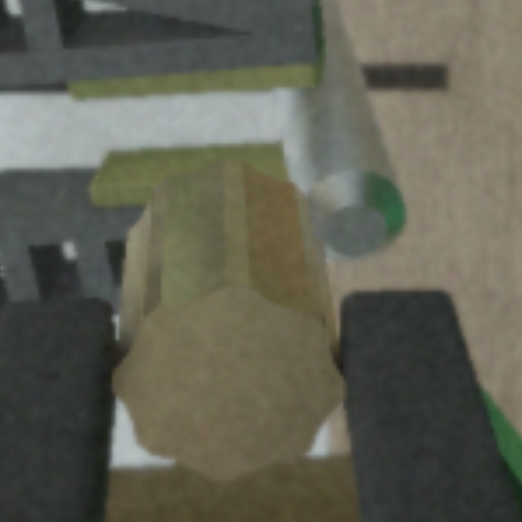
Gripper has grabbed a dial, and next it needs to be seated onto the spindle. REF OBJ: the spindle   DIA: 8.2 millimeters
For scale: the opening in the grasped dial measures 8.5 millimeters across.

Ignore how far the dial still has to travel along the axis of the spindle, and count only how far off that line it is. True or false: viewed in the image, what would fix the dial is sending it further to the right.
True

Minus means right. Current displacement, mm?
9.6 mm

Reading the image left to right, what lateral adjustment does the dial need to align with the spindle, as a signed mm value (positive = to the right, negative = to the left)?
+9.6 mm

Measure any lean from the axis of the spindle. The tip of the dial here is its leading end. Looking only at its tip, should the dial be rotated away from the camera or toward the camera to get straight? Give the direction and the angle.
Toward the camera, 4°

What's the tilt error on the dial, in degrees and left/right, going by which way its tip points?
2° right

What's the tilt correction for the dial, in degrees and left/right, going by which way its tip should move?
2° left

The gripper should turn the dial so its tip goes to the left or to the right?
So the tip goes to the left.
